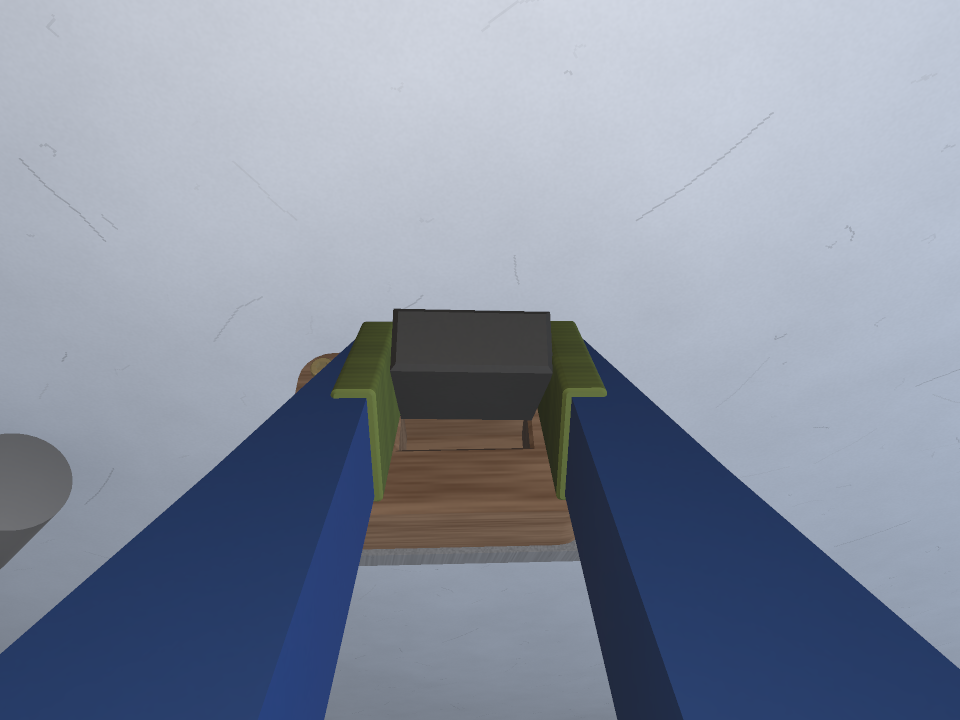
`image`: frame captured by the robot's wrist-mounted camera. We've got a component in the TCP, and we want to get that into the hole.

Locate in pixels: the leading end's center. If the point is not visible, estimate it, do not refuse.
(466, 394)
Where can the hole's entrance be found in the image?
(464, 422)
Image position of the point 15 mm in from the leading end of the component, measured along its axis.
(469, 368)
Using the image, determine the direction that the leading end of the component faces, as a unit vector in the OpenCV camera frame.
[-0.05, 0.37, 0.93]
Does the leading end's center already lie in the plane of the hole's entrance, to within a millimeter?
No
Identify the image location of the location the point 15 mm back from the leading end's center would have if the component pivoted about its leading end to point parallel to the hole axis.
(466, 347)
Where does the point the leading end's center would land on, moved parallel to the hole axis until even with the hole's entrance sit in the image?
(466, 422)
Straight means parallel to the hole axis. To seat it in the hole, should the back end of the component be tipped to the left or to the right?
left
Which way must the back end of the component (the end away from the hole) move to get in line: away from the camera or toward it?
Away from the camera
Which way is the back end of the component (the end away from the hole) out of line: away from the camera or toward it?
Toward it
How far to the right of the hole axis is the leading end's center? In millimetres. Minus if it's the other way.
+1
